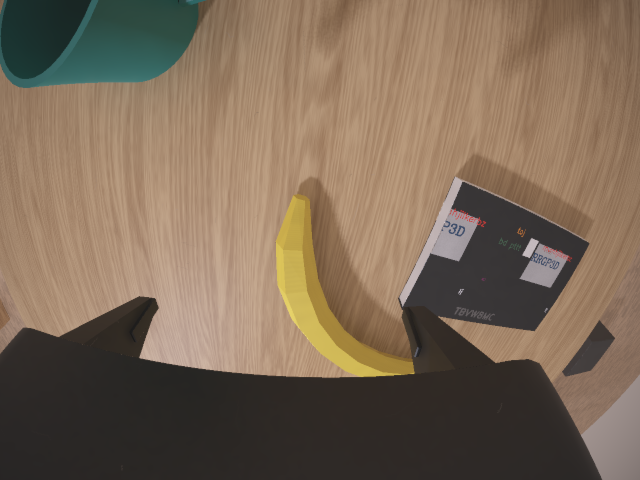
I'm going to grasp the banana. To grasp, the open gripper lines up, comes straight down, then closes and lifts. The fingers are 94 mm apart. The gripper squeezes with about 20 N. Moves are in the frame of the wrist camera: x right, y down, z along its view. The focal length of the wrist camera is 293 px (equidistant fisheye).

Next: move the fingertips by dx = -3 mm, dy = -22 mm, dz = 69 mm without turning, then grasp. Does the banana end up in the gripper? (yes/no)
yes
